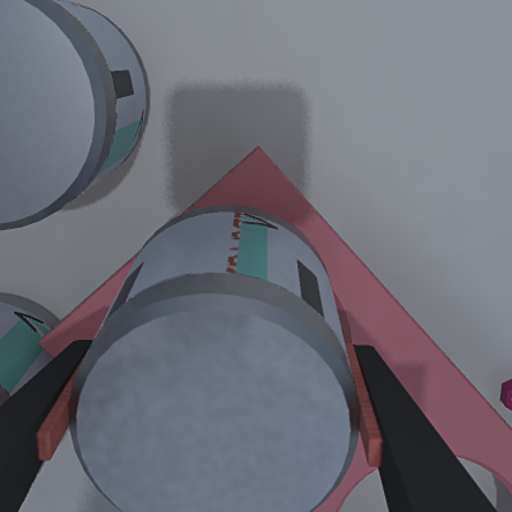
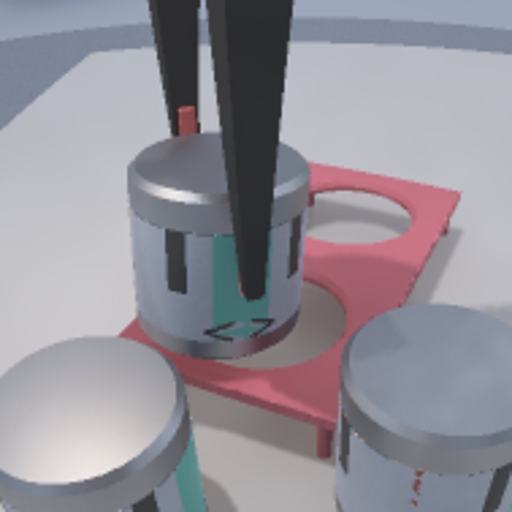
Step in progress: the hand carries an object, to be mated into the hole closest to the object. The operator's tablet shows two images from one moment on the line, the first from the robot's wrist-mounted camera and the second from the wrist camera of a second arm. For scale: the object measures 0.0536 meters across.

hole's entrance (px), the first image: (243, 349)
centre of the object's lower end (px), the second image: (218, 312)
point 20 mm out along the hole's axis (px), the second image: (263, 262)
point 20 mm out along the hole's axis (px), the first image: (240, 386)
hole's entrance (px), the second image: (265, 310)
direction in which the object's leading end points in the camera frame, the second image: [-0.09, 0.76, 0.64]
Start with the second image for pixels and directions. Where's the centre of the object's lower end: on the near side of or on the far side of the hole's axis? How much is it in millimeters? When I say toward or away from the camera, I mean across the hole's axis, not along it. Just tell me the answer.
near side, 9 mm
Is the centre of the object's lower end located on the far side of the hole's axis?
no
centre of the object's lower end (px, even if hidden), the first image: (229, 298)
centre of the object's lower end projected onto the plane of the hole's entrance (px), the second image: (219, 329)
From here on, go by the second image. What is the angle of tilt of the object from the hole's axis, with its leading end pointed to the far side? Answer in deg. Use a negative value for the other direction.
-1
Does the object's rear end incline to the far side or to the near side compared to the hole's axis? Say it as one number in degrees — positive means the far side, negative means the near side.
+1
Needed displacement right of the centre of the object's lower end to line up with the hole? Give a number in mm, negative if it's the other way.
+16
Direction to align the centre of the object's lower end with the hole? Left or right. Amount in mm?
right, 16 mm
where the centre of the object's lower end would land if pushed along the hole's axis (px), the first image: (231, 289)
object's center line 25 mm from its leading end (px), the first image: (223, 348)
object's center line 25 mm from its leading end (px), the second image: (218, 246)
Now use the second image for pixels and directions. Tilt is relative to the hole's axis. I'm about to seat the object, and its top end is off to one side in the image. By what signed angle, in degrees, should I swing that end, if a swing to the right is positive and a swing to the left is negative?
-4°
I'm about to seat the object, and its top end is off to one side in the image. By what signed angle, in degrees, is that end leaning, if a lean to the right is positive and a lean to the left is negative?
4°
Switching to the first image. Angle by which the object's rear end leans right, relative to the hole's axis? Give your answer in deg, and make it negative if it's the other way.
+1
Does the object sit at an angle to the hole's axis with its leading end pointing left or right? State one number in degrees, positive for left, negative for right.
+1
